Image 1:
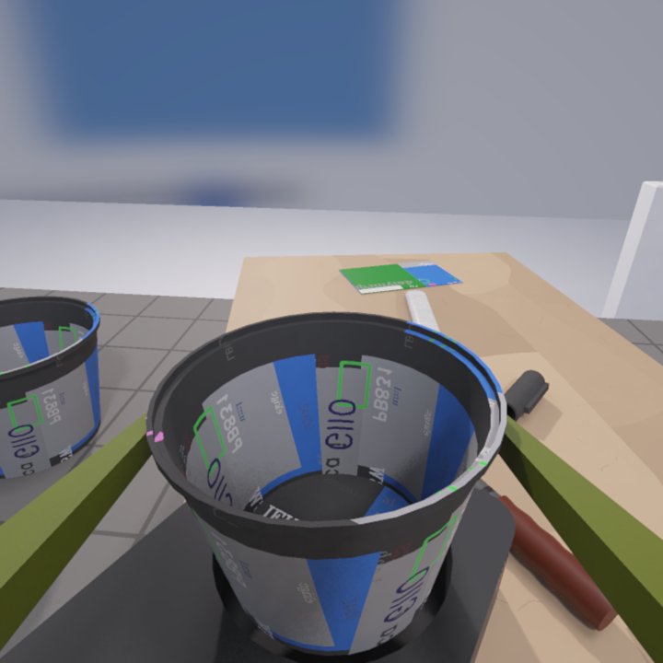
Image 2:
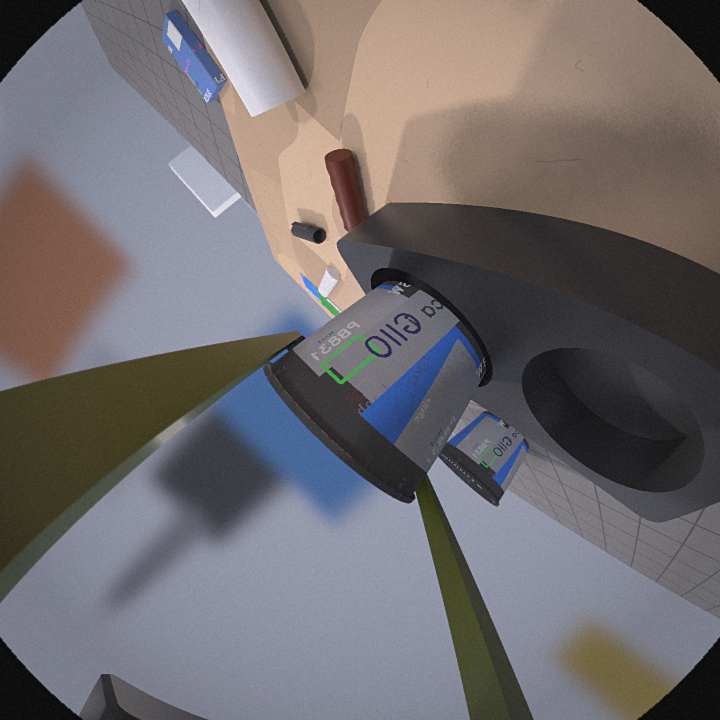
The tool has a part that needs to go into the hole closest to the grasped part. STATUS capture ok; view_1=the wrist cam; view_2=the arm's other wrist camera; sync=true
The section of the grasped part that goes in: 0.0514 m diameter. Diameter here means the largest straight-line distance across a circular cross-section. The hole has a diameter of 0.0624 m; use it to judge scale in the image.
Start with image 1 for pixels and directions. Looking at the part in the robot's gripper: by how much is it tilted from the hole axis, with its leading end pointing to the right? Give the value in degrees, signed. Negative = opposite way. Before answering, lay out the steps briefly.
Leading end at [333, 547]
50 mm back along its center line: [326, 385]
If it were straight, that would be at [335, 384]
The difference has a component of 9.7 px to the left
At about 4.84 px/mm, that's 9.7 / 4.84 = 2.0 mm
Its back end leans asin(2.0 / 50) = 2° that way, so its leading end points to the right
Answer: 2

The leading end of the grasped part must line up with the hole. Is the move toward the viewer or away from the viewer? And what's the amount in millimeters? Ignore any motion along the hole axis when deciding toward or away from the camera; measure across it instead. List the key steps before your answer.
Image 1: leading end at [333, 547], hole at [332, 537]
Image 2: leading end at [429, 333], hole at [427, 331]
Let g be the gap along the axis, d the offset away from image 1's camera, and s the offset to the right in image 1
s ≈ 0.2 mm
In image 1 it looks -2.3 mm out along the axis: 0.62 g + 0.78 d = -2.3
In image 2 it looks -0.3 mm out along the axis: 0.93 g + 0.34 d - 0.1 s = -0.3
Solving: g = 1.1 mm, d = -3.8 mm
Answer: 3.8 mm away

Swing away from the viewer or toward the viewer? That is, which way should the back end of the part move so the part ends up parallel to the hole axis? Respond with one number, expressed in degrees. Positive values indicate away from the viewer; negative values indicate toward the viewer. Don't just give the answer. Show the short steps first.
If it were straight, the part would be seen about 37° from end-on
It's seen about 37° from end-on
Its back end leans 37 - 37 = 0°
Answer: 0

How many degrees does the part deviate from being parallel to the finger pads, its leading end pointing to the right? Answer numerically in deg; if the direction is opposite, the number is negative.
2
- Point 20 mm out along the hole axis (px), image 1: [333, 481]
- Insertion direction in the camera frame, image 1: [-0.01, 0.89, 0.46]
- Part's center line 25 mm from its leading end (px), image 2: [386, 381]
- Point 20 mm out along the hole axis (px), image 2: [392, 367]
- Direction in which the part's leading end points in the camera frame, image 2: [0.68, -0.73, 0.12]
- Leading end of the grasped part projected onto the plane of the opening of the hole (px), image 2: [431, 330]
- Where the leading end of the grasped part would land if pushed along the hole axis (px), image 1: [332, 550]

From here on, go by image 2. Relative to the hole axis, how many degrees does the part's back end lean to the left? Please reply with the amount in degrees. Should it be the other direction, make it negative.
-2
